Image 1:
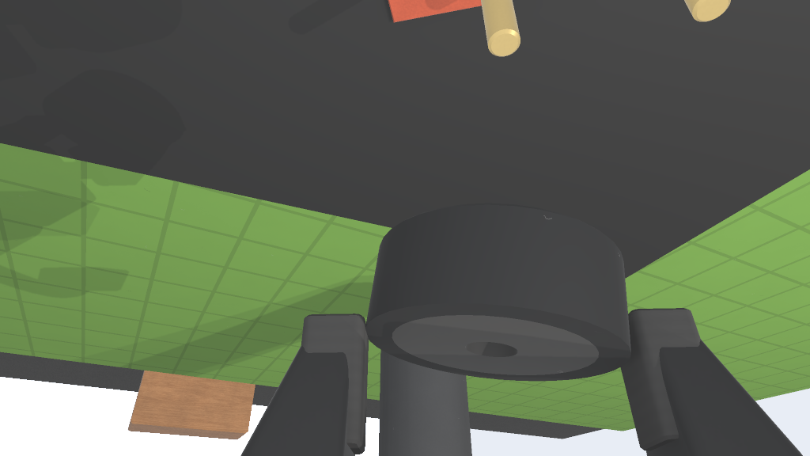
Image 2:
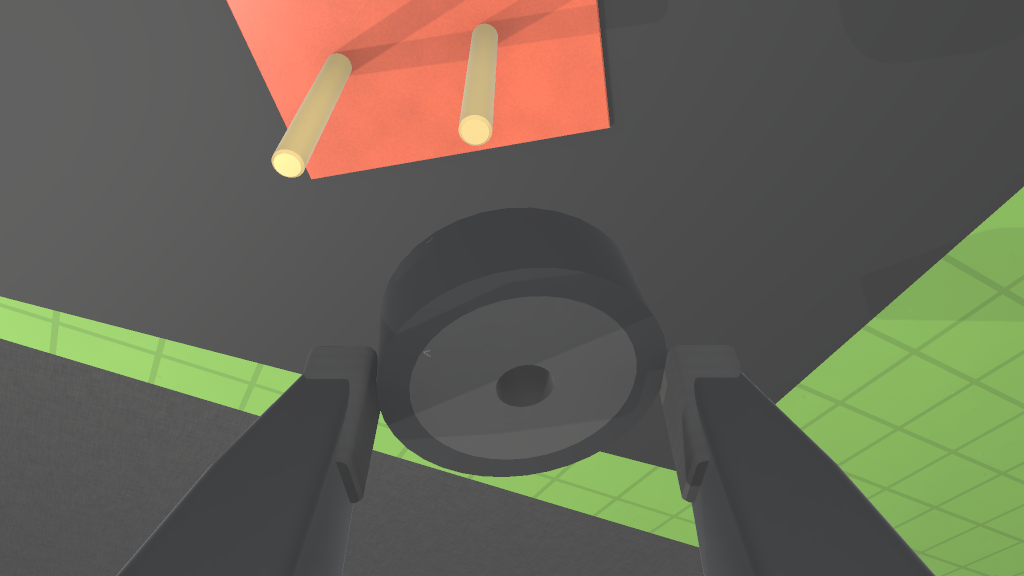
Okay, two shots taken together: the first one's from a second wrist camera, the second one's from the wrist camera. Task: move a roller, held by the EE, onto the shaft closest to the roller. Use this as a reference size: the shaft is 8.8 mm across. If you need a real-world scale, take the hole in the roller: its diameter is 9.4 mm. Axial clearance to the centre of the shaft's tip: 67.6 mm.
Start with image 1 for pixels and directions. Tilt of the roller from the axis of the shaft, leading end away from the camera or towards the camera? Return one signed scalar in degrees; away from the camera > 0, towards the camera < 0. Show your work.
Leading end at x=495, y=263
10 mm back along its center line: x=493, y=311
If it were straight, that would be at x=501, y=310
The difference has a component of 0.9 px away from the camera
At about 2.17 px/mm, that's 0.9 / 2.17 = 0.4 mm
Its tail end leans asin(0.4 / 10) = 2° that way, so its leading end points towards the camera
Final answer: -2

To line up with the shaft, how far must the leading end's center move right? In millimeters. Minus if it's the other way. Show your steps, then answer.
Leading end at x=495, y=263, shaft at x=504, y=45
Gap along the axis ≈ 67.6 mm
Pushed straight on, it lands at x=468, y=43
Its miss has a component of 35.1 px left
Scale that way ≈ 3.79 px/mm
Offset = 35.1 / 3.79 = 9.3 mm
Final answer: 9.3

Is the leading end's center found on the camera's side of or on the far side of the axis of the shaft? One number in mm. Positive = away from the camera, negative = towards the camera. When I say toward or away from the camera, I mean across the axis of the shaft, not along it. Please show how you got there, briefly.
Image 1: leading end at x=495, y=263, shaft at x=504, y=45
Image 2: leading end at x=510, y=317, shaft at x=475, y=132
Let g be the gap along the axis, d the offset away from image 1's camera, and s the offset to the right in image 1
s ≈ -9.3 mm
In image 1 it looks 39.2 mm out along the axis: 0.62 g + 0.78 d + 0.04 s = 39.2
In image 2 it looks 31.4 mm out along the axis: 0.47 g - 0.82 d + 0.33 s = 31.4
Solving: g = 67.8 mm, d = -3.2 mm
Final answer: -3.2

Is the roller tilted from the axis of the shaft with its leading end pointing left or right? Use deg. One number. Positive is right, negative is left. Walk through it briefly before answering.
Leading end at x=495, y=263
10 mm back along its center line: x=493, y=311
If it were straight, that would be at x=501, y=310
The difference has a component of 8.4 px left
At about 5.43 px/mm, that's 8.4 / 5.43 = 1.5 mm
Its tail end leans asin(1.5 / 10) = 9° that way, so its leading end points right
Final answer: 9
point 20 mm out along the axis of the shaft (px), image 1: x=513, y=96
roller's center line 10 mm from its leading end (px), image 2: x=518, y=355
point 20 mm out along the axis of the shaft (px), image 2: x=471, y=173
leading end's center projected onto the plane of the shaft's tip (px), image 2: x=512, y=134

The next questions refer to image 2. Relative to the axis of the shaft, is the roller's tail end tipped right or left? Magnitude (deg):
8 deg right

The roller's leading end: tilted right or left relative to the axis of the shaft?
left
